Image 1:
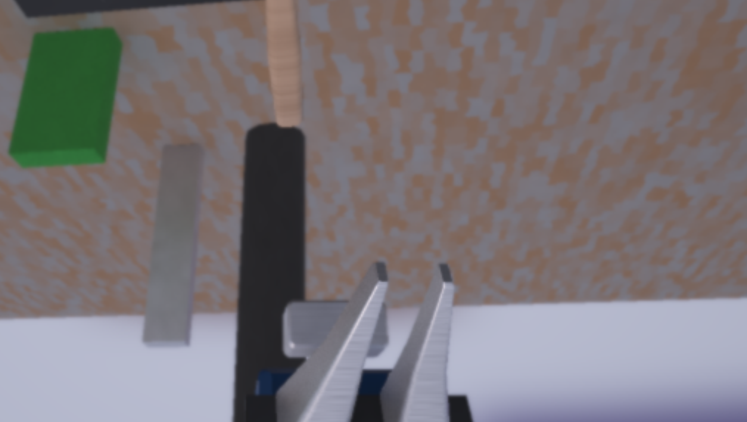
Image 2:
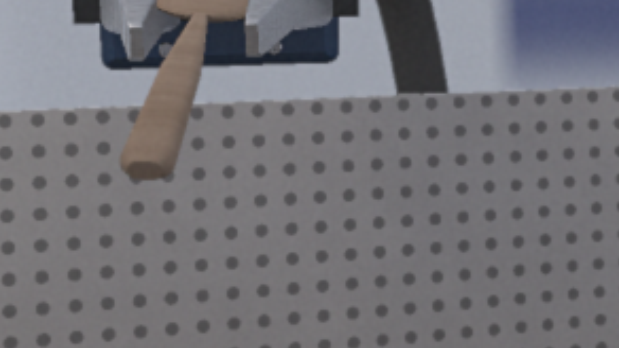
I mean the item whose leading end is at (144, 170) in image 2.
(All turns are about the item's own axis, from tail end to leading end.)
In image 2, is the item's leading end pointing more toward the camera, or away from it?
Toward
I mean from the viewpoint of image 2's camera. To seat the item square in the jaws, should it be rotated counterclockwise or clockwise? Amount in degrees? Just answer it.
6° counterclockwise
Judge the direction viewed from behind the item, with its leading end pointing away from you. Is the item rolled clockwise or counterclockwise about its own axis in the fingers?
Counterclockwise
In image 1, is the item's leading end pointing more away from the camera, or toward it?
Away
